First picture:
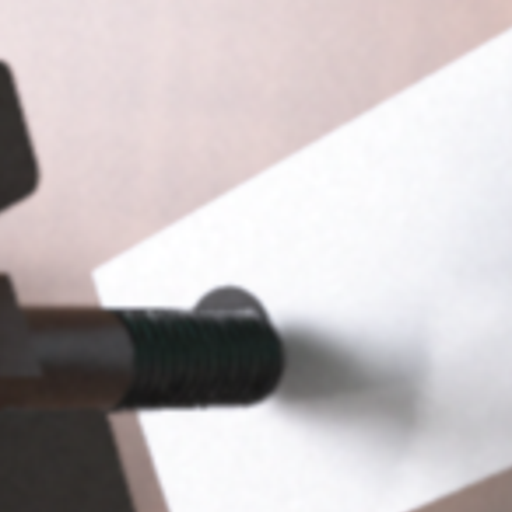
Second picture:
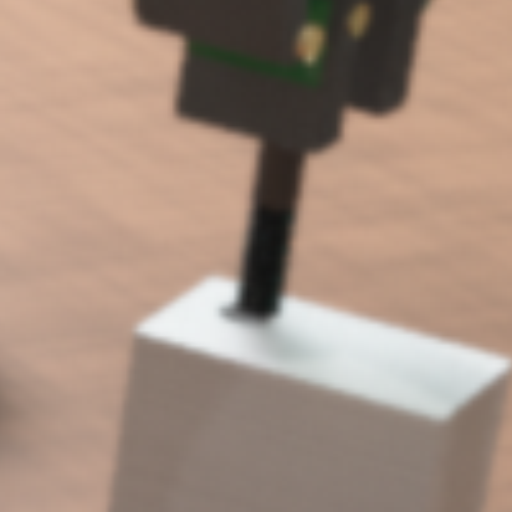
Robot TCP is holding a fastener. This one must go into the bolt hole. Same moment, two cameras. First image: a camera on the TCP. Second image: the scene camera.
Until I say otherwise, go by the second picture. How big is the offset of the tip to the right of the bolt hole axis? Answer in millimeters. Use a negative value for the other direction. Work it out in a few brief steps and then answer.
Tip at (257, 310), bolt hole at (245, 314)
Gap along the axis ≈ 2.3 mm
Pushed straight in, it lands at (255, 323)
Its miss has a component of 10.8 px to the right
Scale that way ≈ 6.42 px/mm
Offset = 10.8 / 6.42 = 1.7 mm
So: 1.7
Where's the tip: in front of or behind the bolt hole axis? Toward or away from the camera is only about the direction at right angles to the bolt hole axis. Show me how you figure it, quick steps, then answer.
The second picture: tip at (257, 310), bolt hole at (245, 314)
The first picture: tip at (247, 358), bolt hole at (228, 341)
Let g be the gap along the axis, d the offset away from the second picture's camera, and s the offset to the right in the second picture
s ≈ 1.7 mm
In the second picture it looks 0.9 mm out along the axis: 0.93 g + 0.37 d = 0.9
In the first picture it looks 1.3 mm across the axis (down is positive): -0.72 d - 0.69 s = 1.3
Solving: g = 2.3 mm, d = -3.4 mm
So: in front
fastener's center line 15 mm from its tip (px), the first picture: (121, 359)
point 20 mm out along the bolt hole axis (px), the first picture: (60, 342)
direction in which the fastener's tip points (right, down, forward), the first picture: [0.62, -0.01, 0.78]
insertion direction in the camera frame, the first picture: [0.62, -0.01, 0.79]
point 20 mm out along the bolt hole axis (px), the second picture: (264, 195)
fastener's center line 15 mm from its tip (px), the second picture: (271, 220)
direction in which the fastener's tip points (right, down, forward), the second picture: [-0.06, 0.88, 0.47]
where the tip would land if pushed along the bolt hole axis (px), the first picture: (264, 358)
